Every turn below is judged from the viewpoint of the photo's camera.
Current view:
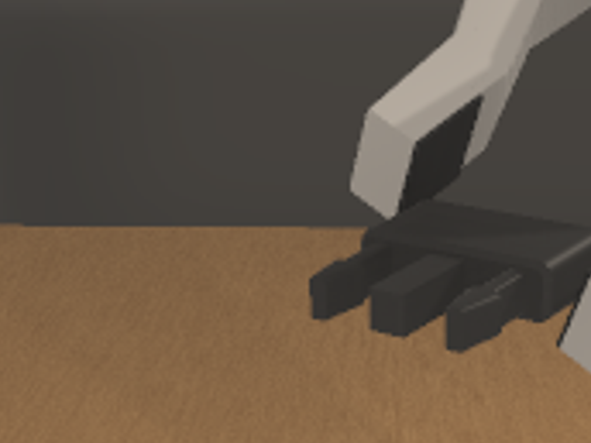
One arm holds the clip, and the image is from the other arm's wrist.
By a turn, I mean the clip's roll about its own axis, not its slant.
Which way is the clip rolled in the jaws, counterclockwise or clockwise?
Counterclockwise
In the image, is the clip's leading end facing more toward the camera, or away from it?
Toward
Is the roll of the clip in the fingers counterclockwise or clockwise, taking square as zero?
Counterclockwise
